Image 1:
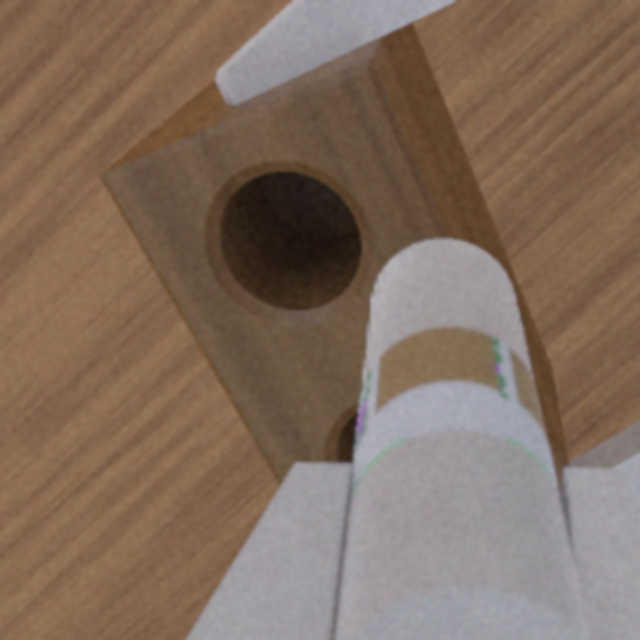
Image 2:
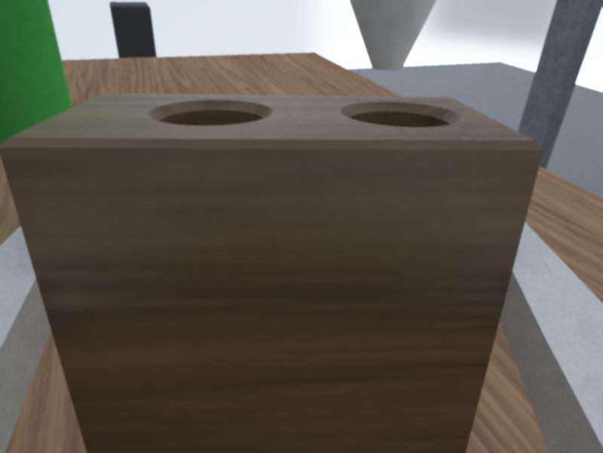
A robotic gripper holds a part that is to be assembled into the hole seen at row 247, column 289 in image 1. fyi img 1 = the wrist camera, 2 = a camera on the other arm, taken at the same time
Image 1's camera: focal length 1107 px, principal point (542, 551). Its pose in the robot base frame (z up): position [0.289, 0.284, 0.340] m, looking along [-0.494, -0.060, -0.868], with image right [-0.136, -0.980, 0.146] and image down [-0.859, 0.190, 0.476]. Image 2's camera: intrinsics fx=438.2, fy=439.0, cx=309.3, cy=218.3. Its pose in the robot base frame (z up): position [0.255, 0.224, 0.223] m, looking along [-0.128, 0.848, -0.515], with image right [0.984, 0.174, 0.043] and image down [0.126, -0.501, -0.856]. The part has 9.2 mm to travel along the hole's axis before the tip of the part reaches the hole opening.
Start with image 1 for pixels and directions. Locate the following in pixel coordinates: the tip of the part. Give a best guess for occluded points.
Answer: (442, 269)
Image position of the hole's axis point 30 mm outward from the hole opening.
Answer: (248, 334)
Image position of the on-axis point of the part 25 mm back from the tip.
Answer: (446, 351)
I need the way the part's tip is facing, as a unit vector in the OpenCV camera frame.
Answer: [-0.09, -0.53, 0.84]
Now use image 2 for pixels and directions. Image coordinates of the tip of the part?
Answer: (387, 67)
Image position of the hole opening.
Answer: (399, 112)
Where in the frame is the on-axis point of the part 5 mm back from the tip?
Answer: (390, 24)
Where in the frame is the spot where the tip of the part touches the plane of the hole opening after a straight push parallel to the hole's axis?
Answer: (380, 139)
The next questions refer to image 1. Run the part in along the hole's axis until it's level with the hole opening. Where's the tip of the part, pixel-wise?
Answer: (443, 246)
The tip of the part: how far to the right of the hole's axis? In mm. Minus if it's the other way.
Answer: 18
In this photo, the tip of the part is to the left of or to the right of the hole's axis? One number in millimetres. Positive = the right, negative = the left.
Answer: 18
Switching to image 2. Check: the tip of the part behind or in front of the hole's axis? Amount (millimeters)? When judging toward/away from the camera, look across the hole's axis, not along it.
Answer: 19 mm in front
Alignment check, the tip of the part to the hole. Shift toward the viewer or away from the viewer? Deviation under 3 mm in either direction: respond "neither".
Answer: away
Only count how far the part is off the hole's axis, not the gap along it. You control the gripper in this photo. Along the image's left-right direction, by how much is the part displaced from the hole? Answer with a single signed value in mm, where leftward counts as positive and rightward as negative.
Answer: +2 mm
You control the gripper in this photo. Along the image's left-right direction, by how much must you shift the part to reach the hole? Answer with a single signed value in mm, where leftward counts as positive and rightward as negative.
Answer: -2 mm
